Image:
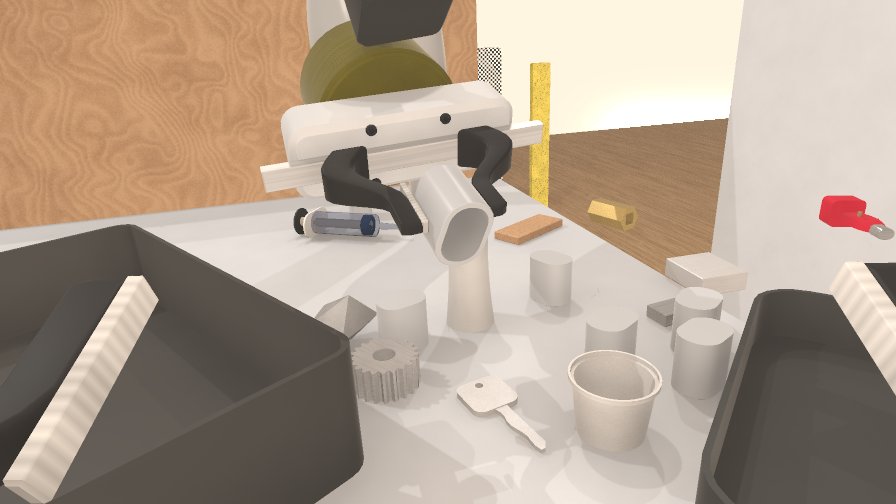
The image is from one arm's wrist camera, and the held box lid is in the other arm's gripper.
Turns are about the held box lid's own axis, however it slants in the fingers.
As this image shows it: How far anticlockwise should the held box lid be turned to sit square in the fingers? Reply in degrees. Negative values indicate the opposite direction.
18
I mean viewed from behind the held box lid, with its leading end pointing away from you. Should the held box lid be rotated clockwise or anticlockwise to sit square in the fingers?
Clockwise
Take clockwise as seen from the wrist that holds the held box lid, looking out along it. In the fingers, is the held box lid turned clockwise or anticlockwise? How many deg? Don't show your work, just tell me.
18 deg anticlockwise
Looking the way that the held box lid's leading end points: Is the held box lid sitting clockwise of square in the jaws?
No
